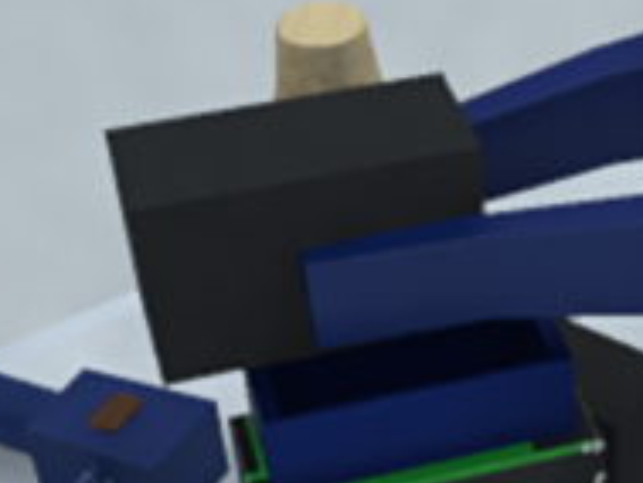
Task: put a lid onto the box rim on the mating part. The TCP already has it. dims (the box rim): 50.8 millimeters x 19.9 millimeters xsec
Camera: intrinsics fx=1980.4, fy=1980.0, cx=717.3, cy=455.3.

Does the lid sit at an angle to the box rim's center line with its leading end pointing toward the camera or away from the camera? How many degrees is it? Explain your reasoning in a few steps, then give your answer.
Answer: If it were straight, the lid would be seen about 52° from end-on
It's seen about 52° from end-on
Its back end leans 52 - 52 = 0°
Answer: 0°

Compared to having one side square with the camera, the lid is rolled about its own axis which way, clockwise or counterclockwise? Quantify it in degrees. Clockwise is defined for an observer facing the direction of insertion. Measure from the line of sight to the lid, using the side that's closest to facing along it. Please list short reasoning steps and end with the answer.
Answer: Across its leading end, its midline runs from (152, 344) to (473, 278)
Square to the camera, that would run from (150, 331) to (478, 291)
So it's rolled about 7° counterclockwise
Answer: Counterclockwise, 7°

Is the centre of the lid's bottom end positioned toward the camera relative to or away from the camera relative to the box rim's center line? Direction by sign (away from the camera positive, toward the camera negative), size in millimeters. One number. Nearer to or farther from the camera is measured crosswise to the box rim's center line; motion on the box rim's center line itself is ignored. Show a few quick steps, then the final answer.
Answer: Leading end at (316, 310), box rim at (406, 353)
Gap along the axis ≈ 0.1 mm
Pushed straight on, it lands at (316, 311)
Its miss has a component of 51.5 px away from the camera
Scale that way ≈ 3.77 px/mm
Offset = 51.5 / 3.77 = 13.7 mm
Answer: 13.7

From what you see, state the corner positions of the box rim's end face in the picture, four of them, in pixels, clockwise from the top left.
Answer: (238, 349), (538, 287), (573, 357), (262, 425)

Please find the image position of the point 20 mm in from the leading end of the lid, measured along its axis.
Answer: (302, 212)

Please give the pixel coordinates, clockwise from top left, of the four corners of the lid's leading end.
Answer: (141, 302), (455, 240), (492, 318), (163, 387)

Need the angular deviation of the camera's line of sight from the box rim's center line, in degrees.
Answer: 51°

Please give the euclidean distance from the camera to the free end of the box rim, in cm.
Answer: 32.7 cm

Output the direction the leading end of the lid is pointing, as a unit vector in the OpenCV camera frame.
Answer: [-0.02, 0.74, 0.67]

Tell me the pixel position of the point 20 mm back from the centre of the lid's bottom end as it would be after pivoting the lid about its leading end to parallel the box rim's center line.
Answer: (302, 212)

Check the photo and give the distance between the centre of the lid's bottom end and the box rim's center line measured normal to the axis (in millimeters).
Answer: 19.3 mm
